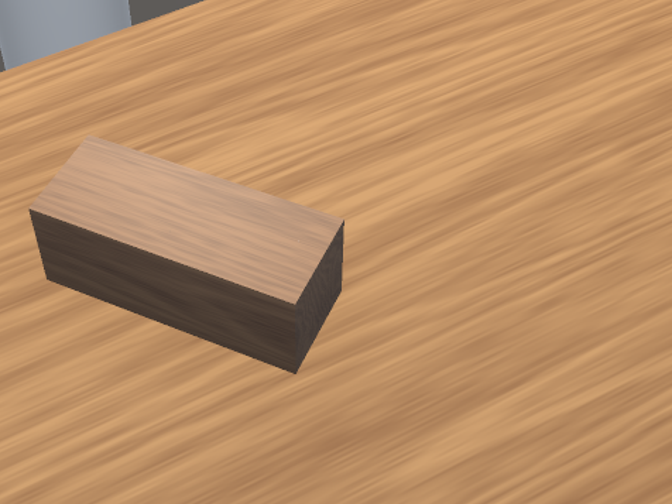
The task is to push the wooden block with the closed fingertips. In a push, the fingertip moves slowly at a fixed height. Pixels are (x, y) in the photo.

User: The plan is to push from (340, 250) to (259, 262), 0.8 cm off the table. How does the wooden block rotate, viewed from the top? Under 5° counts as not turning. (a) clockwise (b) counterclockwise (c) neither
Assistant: a
